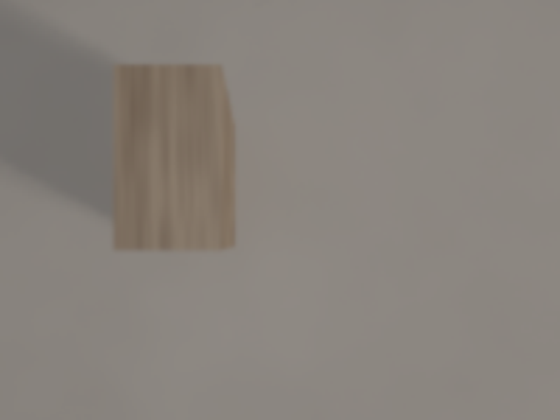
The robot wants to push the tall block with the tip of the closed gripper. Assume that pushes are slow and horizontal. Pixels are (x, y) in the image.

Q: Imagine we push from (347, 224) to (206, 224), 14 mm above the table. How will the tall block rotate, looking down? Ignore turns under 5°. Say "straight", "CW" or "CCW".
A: CW
